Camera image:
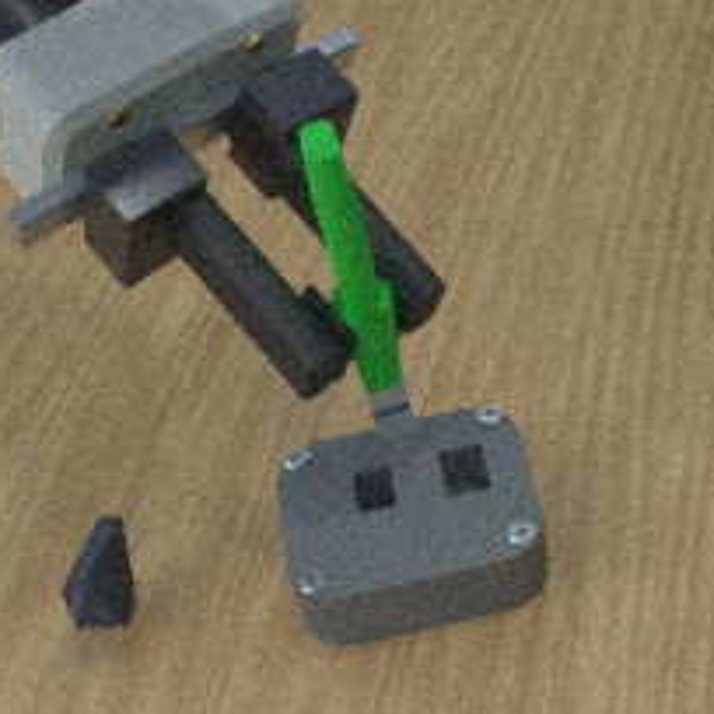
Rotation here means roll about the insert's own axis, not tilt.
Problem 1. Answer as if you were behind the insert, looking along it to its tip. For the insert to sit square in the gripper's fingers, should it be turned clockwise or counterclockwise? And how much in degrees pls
Counterclockwise, 29 degrees
